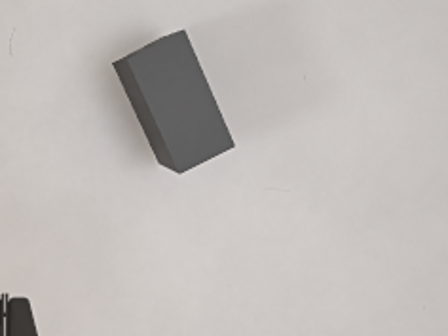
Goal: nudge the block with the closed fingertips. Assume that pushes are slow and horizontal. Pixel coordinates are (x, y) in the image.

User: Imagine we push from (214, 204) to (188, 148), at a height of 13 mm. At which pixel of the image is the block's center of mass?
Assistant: (170, 102)

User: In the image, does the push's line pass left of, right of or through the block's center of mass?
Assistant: Through it

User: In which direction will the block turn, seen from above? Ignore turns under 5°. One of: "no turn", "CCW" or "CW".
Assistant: no turn
